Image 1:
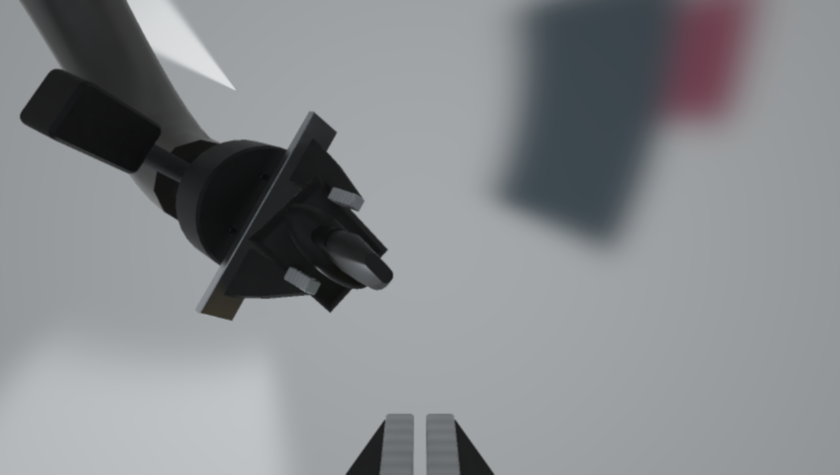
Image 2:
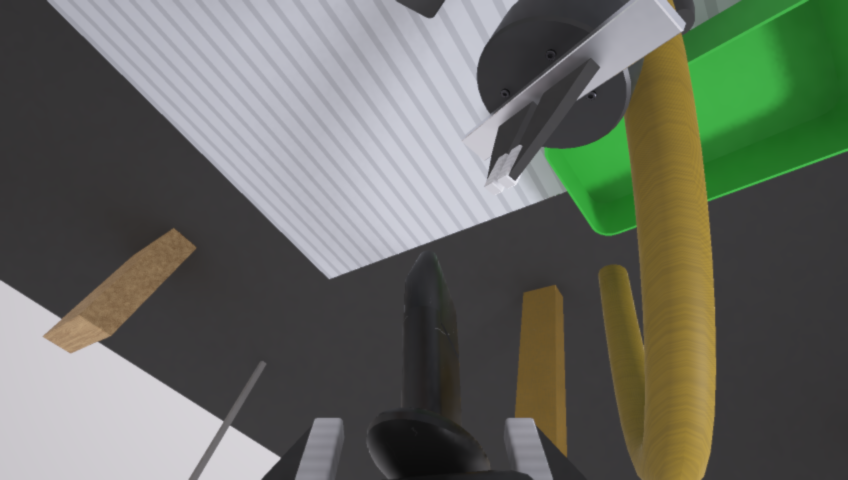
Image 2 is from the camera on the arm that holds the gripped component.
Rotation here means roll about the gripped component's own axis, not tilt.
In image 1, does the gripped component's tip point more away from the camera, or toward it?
Toward

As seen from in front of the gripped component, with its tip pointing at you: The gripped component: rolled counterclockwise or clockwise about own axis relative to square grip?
Clockwise

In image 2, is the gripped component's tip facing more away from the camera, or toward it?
Away
